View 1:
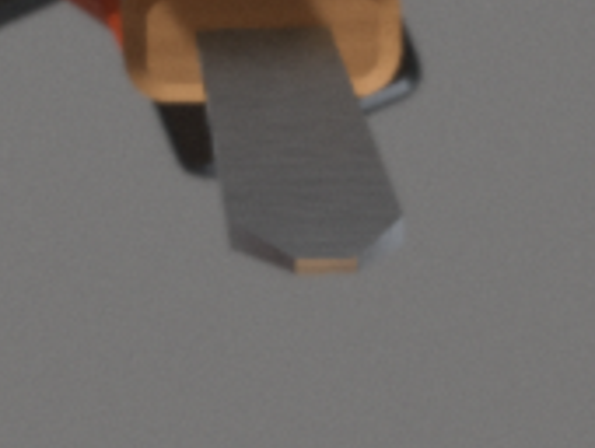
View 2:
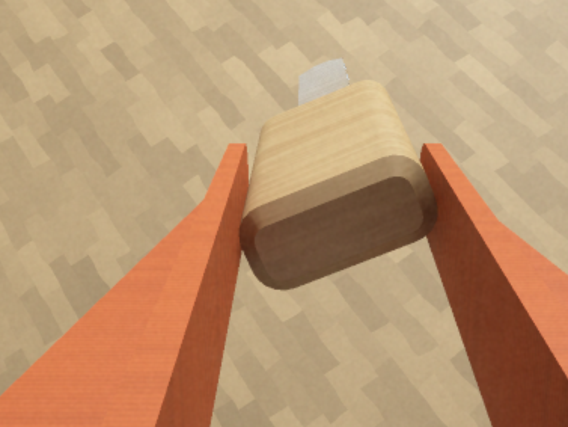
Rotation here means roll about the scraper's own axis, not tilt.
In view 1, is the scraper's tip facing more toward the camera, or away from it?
Toward
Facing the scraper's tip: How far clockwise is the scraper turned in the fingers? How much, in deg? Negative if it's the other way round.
22
